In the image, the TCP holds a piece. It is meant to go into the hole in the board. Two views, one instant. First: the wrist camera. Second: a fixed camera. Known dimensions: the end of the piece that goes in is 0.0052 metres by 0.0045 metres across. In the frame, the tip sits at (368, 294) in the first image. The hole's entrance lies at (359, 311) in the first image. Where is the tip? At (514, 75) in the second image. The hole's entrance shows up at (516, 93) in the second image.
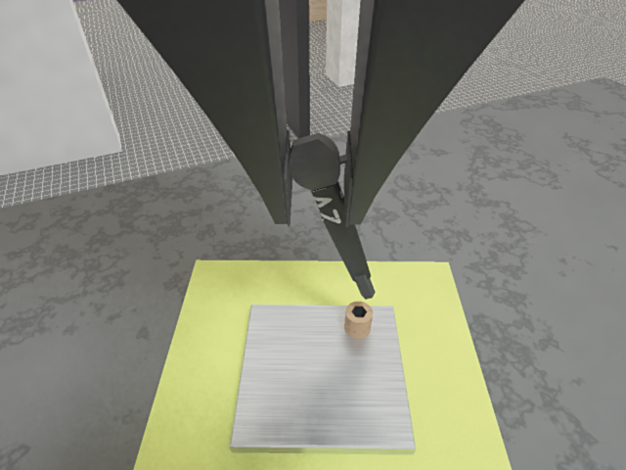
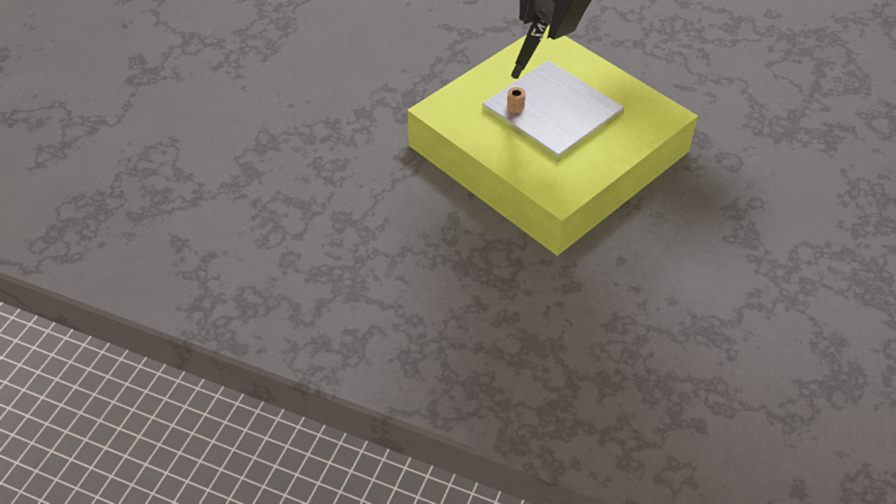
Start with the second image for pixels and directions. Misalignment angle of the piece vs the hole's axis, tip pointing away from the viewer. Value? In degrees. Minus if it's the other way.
13

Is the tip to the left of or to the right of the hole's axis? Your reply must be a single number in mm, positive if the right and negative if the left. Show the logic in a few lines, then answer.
Tip at (514, 75), hole at (516, 93)
Gap along the axis ≈ 10.3 mm
Pushed straight in, it lands at (513, 90)
Its miss has a component of 2.8 px to the left
Scale that way ≈ 1.87 px/mm
Offset = 2.8 / 1.87 = 1.5 mm
Answer: -1.5

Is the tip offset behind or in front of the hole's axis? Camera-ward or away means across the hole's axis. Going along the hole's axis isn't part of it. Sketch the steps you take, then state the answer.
The second image: tip at (514, 75), hole at (516, 93)
The first image: tip at (368, 294), hole at (359, 311)
Let g be the gap along the axis, d the offset away from the second image's camera, and s the offset to the right in the second image
s ≈ -1.5 mm
In the second image it looks 9.0 mm out along the axis: 0.76 g + 0.65 d = 9.0
In the first image it looks 6.3 mm out along the axis: 0.61 g - 0.51 d - 0.61 s = 6.3
Solving: g = 10.3 mm, d = 1.8 mm
Answer: behind

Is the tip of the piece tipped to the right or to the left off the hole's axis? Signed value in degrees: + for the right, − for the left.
-14
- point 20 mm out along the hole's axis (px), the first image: (363, 273)
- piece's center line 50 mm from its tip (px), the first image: (321, 178)
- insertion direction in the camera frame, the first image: [0.00, 0.74, 0.68]
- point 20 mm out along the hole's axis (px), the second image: (518, 63)
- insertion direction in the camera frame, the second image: [0.00, 0.64, 0.77]
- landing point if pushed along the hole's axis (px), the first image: (365, 312)
